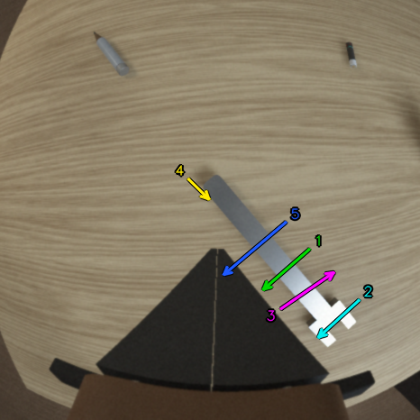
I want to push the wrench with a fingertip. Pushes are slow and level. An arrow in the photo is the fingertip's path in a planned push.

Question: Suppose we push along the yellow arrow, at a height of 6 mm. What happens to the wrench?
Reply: It slides along with almost no turn.
